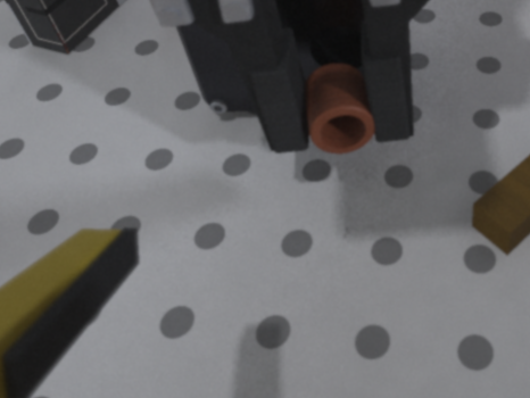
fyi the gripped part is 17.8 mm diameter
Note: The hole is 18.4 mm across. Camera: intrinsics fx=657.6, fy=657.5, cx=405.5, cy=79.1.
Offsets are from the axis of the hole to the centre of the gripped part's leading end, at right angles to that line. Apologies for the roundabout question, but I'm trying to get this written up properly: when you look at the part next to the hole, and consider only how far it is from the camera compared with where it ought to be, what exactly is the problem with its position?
It's too far from the camera
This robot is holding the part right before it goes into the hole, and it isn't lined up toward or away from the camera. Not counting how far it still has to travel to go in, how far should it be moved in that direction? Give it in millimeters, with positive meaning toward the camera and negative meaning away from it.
+3.1 mm
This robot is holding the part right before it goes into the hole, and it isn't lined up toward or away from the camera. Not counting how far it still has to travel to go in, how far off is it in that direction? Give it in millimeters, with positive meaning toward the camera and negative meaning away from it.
-3.1 mm
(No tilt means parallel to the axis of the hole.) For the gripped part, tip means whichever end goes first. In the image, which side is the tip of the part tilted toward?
Left
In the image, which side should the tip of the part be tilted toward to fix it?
Right
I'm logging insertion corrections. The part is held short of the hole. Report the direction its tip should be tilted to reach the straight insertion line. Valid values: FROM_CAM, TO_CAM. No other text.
TO_CAM
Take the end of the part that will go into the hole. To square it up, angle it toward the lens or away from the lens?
Toward the lens
